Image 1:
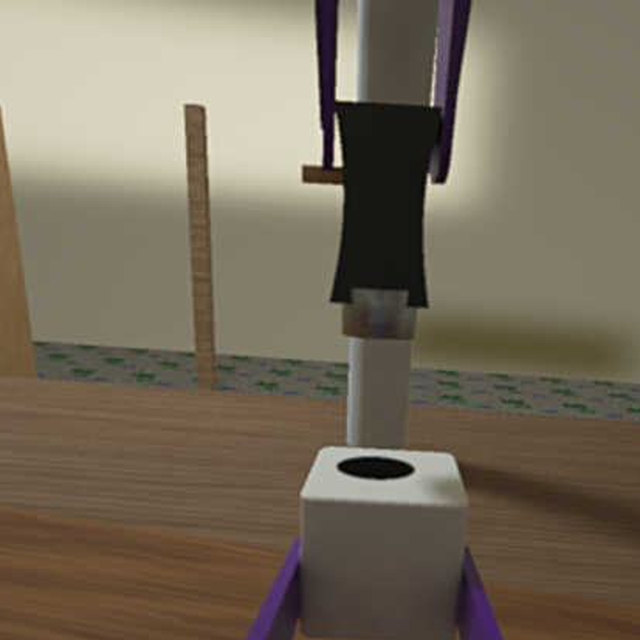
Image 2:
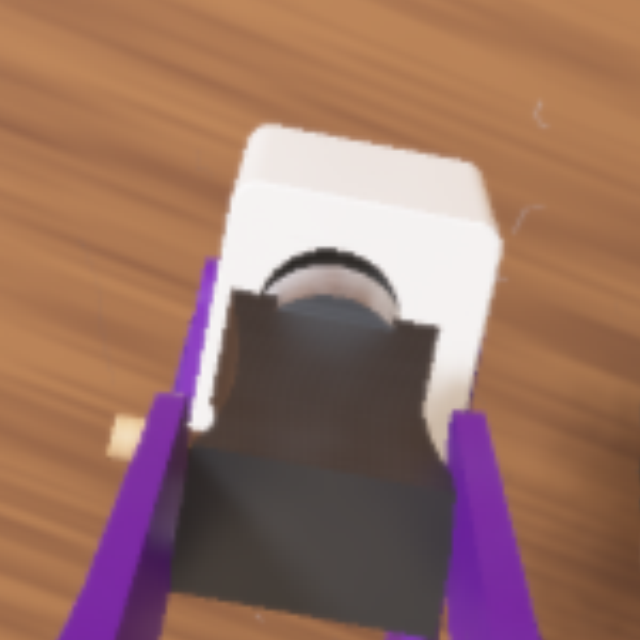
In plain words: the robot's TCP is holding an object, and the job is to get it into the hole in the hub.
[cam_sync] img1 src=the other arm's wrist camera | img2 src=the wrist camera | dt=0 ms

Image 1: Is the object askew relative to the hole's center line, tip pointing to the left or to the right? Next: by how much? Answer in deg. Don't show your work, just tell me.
0°
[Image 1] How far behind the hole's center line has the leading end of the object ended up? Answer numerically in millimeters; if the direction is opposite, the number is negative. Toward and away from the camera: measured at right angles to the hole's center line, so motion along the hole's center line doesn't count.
7
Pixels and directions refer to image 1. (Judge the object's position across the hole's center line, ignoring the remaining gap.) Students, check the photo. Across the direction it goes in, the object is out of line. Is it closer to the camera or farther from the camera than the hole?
Farther
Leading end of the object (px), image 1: (378, 336)
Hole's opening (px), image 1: (375, 467)
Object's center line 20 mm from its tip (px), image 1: (383, 234)
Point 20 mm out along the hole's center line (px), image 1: (380, 371)
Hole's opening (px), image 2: (327, 318)
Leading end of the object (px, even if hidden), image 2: (326, 340)
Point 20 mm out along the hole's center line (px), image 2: (323, 385)
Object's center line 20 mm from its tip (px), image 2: (321, 422)
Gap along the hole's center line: 26 mm
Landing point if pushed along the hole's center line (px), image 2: (331, 258)
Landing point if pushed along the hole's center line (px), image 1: (372, 457)
